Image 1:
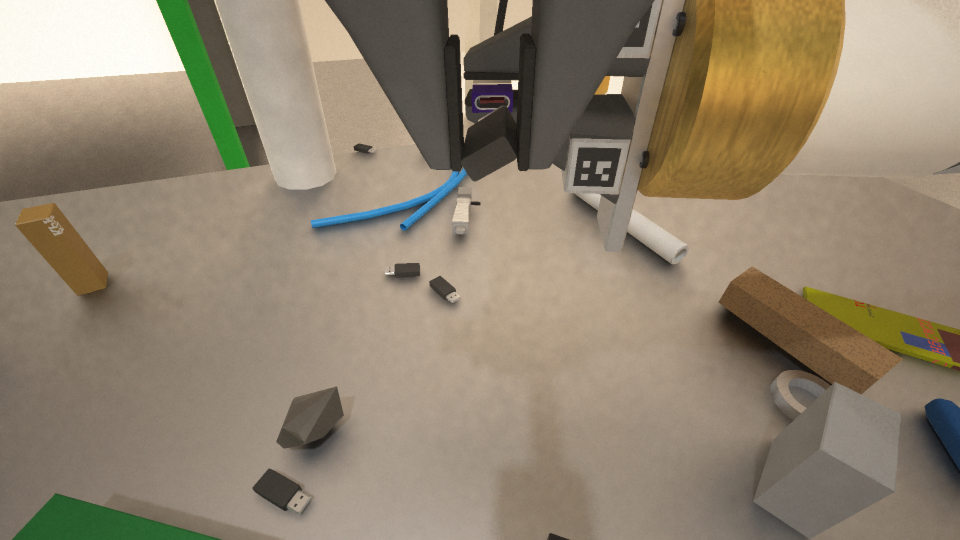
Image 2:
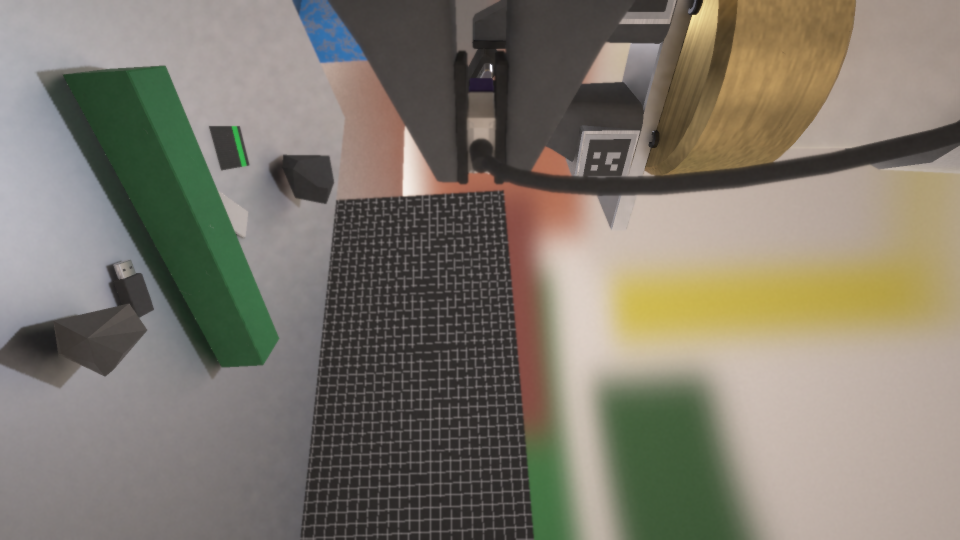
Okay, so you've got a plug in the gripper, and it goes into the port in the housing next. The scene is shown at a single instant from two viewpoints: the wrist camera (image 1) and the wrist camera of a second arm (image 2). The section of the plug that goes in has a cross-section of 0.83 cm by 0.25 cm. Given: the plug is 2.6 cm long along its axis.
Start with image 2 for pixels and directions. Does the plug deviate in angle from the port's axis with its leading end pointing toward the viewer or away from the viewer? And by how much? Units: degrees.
toward, 2°
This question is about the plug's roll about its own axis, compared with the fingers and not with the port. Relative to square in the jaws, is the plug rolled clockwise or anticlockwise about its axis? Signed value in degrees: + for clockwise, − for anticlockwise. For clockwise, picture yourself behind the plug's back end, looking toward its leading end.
-31
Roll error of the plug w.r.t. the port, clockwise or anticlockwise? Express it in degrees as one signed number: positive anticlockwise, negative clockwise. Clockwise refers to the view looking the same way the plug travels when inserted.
31
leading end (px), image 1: [492, 116]
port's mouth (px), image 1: [492, 102]
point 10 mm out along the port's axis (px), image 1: [492, 114]
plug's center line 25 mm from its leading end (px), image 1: [488, 158]
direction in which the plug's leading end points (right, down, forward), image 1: [0.06, -0.63, 0.77]
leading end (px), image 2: [481, 85]
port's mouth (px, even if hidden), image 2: [481, 103]
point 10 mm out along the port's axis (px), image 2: [481, 88]
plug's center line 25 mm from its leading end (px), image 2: [481, 61]
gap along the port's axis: 12.0 mm
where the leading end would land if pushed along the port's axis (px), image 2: [481, 102]
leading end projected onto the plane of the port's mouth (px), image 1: [492, 102]
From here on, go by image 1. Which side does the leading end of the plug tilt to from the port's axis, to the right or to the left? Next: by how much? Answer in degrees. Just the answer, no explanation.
right, 2°
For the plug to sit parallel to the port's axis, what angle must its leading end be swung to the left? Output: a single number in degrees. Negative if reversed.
2
